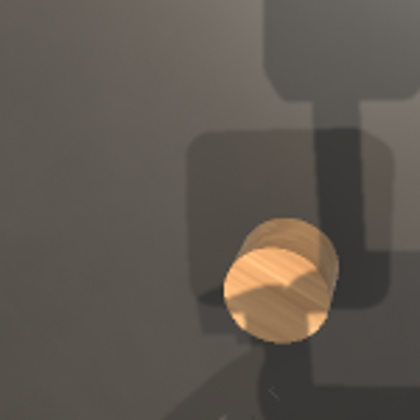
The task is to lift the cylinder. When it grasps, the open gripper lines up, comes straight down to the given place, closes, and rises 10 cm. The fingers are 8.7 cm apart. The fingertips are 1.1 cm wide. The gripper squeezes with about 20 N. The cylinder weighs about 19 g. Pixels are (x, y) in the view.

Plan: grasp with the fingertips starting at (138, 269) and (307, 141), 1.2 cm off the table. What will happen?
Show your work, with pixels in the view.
Way in: clear.
Between the pads: nothing. They close 1.1 cm to the side of it.
Answer: The fingers miss it, and close on air.
